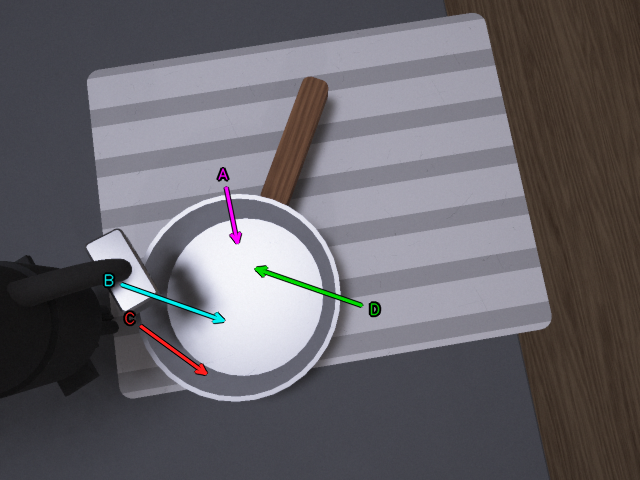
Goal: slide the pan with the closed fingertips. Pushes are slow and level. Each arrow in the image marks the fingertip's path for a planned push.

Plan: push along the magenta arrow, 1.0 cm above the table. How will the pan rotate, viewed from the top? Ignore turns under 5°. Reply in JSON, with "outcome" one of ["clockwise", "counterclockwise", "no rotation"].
{"outcome": "no rotation"}

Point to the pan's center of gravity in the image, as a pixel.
[246, 286]
